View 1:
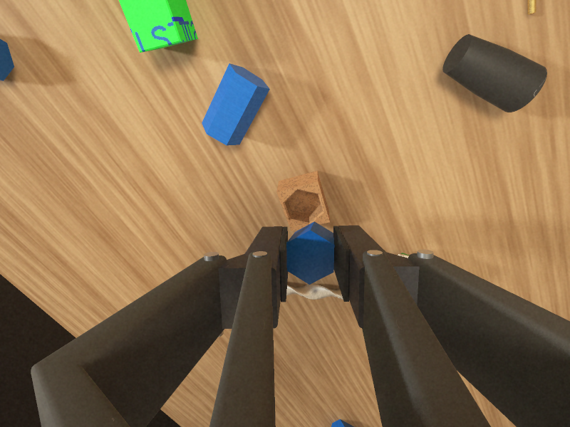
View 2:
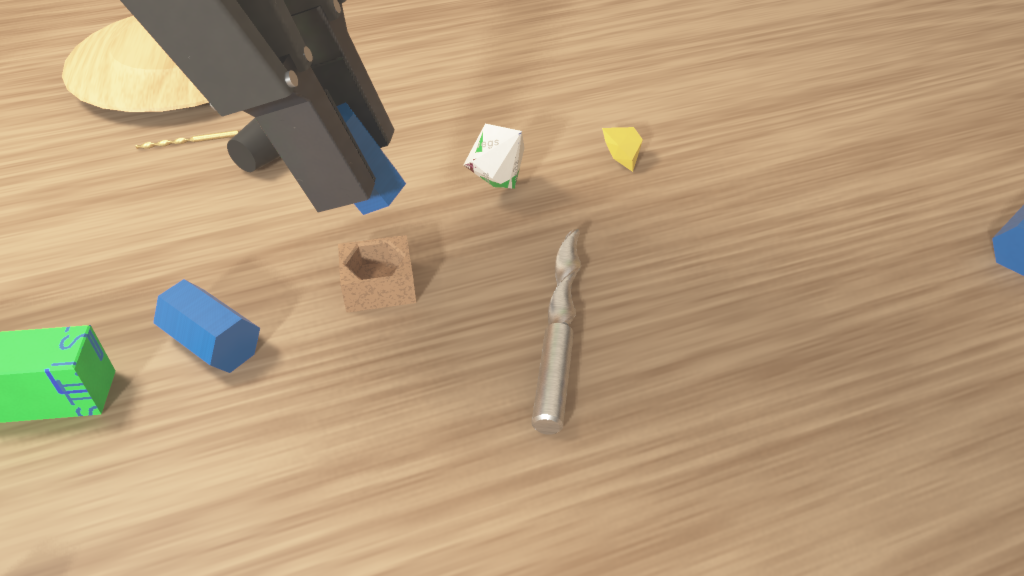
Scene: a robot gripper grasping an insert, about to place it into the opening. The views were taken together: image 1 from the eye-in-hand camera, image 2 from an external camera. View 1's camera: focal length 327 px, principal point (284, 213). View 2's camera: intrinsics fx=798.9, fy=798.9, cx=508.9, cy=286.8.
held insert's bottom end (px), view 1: (314, 243)
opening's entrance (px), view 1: (303, 207)
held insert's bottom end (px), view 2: (380, 192)
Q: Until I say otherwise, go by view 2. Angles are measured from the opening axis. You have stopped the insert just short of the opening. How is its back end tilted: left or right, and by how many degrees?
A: Left, 26.0°
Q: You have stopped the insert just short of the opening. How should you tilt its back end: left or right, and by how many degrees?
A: Right, 26.0°
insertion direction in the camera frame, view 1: [0.06, -0.51, 0.86]
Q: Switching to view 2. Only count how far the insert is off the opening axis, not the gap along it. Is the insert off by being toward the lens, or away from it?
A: Away from the lens, 4 mm.
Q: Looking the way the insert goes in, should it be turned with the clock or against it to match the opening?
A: Against it
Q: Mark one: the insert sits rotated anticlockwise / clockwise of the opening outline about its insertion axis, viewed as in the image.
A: clockwise
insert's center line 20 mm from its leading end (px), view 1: (311, 251)
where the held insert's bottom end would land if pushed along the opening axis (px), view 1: (313, 214)
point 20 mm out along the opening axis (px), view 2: (367, 219)
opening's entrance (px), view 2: (374, 259)
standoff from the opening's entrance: 28 mm
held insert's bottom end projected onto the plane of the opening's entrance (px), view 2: (389, 250)
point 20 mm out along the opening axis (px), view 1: (303, 226)
